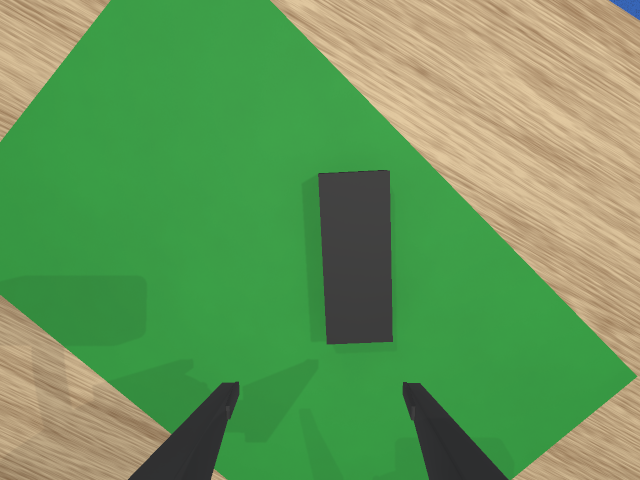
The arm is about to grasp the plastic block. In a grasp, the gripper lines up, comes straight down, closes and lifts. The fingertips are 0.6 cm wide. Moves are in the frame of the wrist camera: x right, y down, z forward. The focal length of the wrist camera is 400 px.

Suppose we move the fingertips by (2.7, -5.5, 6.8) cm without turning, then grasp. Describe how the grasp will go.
It's held firmly, and lifts cleanly.
